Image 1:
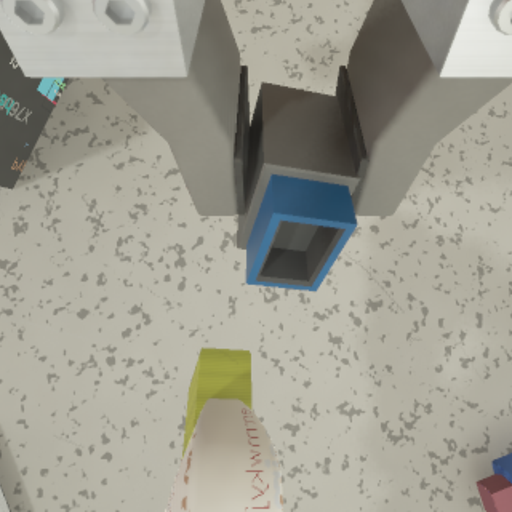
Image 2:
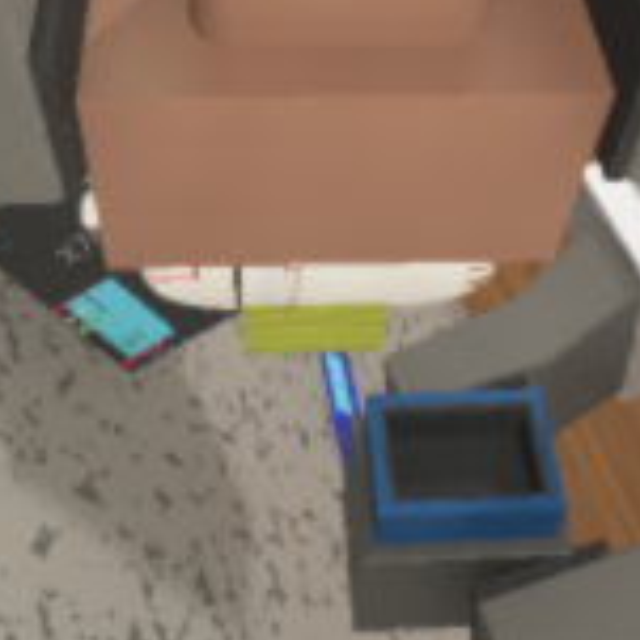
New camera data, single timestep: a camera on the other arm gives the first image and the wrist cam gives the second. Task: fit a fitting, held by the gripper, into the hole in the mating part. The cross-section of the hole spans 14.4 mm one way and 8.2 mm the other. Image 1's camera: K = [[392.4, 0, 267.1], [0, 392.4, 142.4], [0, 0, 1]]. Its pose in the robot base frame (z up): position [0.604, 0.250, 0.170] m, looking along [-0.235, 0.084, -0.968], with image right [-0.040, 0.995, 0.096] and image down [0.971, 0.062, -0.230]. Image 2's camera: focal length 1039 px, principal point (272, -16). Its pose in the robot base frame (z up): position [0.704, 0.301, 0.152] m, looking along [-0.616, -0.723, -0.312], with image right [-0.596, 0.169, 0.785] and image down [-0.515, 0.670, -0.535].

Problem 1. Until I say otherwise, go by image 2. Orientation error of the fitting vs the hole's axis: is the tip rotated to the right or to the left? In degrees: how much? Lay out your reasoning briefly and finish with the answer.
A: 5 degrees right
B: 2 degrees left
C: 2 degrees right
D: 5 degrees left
Tip at (309, 320)
30 mm back along its center line: (324, 129)
If it were straight, that would be at (312, 124)
The difference has a component of 13.1 px to the right
At about 12.77 px/mm, that's 13.1 / 12.77 = 1.0 mm
Its tail end leans asin(1.0 / 30) = 2° that way, so its tip points to the left
Final answer: B

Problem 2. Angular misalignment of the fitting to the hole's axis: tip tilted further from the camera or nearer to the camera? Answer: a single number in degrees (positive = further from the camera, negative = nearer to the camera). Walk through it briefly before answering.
Tip at (309, 320)
30 mm back along its center line: (324, 129)
If it were straight, that would be at (312, 124)
The difference has a component of 3.2 px nearer to the camera
At about 10.07 px/mm, that's 3.2 / 10.07 = 0.3 mm
Its tail end leans asin(0.3 / 30) = 1° that way, so its tip points further from the camera
Final answer: 1

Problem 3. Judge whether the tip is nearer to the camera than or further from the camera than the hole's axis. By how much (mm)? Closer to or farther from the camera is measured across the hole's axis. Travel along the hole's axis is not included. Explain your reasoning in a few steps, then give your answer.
Image 2: tip at (309, 320), hole at (462, 449)
Image 1: tip at (218, 367), hole at (297, 256)
Let g be the gap along the axis, d the offset away from image 2's camera, and s the offset to the right in image 2
s ≈ -16.3 mm
In image 2 it looks 6.4 mm out along the axis: 0.41 g + 0.9 d + 0.16 s = 6.4
In image 1 it looks 14.8 mm out along the axis: 0.84 g - 0.3 d - 0.46 s = 14.8
Solving: g = 10.6 mm, d = 5.2 mm
Final answer: Further, 5.2 mm

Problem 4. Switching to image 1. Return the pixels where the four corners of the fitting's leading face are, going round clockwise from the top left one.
(201, 347), (249, 350), (232, 385), (190, 383)

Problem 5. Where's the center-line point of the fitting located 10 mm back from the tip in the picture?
(214, 451)

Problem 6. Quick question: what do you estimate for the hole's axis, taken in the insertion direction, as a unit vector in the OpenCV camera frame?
[-0.02, -0.65, 0.76]

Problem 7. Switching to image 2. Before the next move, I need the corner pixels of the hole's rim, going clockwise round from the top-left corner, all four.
(385, 411), (526, 406), (544, 489), (395, 496)

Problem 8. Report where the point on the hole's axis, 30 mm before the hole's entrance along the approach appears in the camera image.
(503, 288)

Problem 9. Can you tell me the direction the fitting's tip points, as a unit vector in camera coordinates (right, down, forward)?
[-0.01, 0.72, 0.69]

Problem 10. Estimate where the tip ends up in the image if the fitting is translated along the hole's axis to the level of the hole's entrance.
(309, 371)

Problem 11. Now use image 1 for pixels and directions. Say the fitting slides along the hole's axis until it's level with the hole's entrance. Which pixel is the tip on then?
(222, 300)
